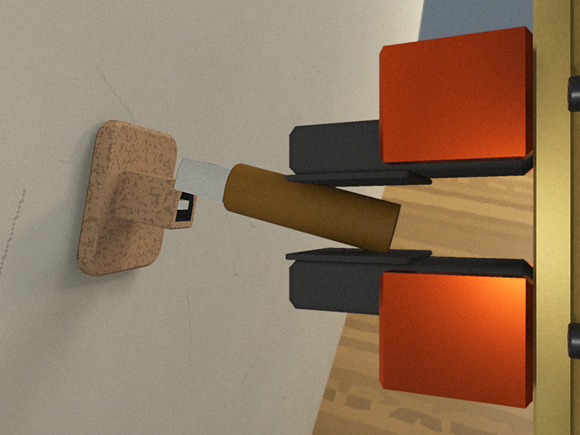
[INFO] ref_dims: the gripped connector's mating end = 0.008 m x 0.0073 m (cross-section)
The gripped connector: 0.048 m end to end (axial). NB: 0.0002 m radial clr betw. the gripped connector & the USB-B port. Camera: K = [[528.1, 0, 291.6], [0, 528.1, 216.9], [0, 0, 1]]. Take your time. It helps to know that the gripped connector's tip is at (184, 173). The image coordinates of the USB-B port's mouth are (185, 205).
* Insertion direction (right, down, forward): [-0.95, -0.19, 0.23]
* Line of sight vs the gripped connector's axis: 64 degrees
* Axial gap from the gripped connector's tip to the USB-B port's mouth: 2.3 mm
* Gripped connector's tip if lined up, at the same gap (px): (194, 207)
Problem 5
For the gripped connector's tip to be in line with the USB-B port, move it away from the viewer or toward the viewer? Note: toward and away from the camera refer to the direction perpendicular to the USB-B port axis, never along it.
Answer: Away
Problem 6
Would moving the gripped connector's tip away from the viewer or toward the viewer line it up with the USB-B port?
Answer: Away
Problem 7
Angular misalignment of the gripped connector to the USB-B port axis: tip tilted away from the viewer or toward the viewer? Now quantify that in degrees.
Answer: 0 degrees
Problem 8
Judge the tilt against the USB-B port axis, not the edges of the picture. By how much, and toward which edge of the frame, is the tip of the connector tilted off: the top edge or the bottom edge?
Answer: 4° toward the top edge
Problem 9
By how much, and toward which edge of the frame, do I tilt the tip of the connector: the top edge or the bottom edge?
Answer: 4° toward the bottom edge
